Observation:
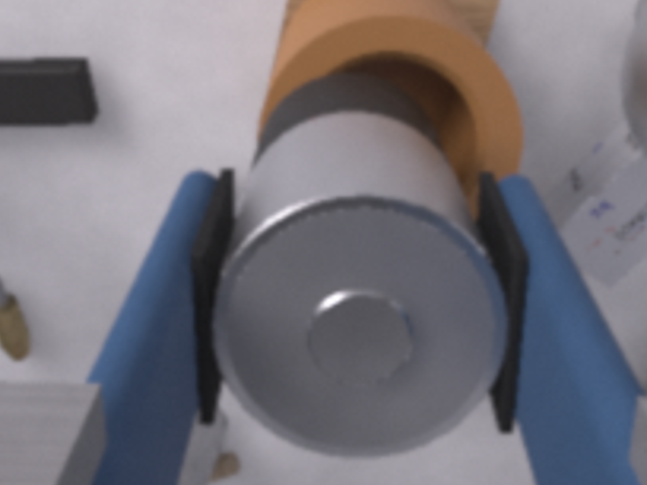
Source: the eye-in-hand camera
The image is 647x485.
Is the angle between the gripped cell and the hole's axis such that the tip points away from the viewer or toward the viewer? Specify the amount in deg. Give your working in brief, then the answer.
Tip at (347, 161)
50 mm back along its center line: (356, 288)
If it were straight, that would be at (350, 302)
The difference has a component of 12.7 px toward the viewer
At about 7.21 px/mm, that's 12.7 / 7.21 = 1.8 mm
Its tail end leans asin(1.8 / 50) = 2° that way, so its tip points away from the viewer
So: away, 2°

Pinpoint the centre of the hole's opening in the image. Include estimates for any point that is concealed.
(389, 146)

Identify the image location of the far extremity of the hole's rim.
(395, 227)

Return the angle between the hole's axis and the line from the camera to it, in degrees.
20°

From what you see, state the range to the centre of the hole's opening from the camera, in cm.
16.2 cm

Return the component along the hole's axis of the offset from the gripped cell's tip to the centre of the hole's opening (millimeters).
8.5 mm

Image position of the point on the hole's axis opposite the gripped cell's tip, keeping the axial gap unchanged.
(391, 162)

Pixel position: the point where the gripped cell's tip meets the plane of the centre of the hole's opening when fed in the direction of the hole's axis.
(347, 146)
